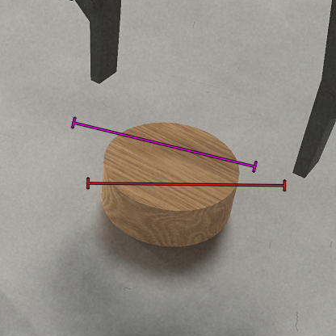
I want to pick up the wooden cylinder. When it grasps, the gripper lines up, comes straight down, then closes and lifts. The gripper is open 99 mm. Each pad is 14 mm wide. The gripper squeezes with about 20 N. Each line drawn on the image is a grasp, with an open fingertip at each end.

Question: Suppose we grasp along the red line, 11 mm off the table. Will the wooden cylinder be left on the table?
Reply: No.
